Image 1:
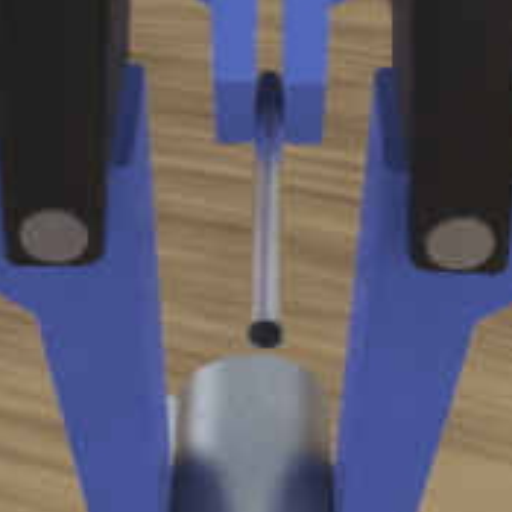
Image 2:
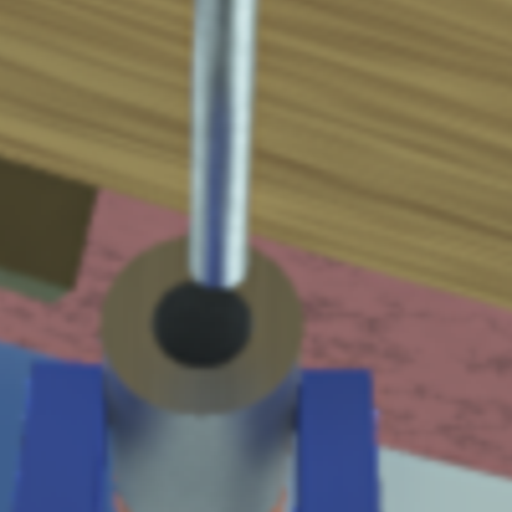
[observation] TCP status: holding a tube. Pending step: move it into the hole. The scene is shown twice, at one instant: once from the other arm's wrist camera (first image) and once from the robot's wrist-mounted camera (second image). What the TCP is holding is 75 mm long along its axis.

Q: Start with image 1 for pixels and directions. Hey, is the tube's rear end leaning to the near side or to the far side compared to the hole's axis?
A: Far side

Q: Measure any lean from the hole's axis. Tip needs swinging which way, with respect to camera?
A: Away from the camera.

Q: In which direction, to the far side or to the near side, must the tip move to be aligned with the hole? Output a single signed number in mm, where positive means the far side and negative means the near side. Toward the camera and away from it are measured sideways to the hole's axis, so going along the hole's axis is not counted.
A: 0.2

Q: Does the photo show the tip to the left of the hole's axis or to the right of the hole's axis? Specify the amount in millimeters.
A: Right, 1.2 mm

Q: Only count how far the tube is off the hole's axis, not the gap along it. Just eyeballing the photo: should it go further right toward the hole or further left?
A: It should go further left.
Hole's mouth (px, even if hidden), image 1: (253, 408)
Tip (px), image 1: (266, 334)
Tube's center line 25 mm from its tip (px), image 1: (267, 227)
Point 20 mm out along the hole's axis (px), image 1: (256, 283)
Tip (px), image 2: (218, 264)
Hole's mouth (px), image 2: (202, 323)
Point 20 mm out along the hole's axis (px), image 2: (203, 206)
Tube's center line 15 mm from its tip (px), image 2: (222, 138)
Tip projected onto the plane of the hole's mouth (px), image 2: (217, 326)
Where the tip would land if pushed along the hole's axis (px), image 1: (265, 407)

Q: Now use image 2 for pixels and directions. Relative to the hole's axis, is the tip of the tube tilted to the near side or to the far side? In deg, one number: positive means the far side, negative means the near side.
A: -10

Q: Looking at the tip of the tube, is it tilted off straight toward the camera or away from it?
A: Toward
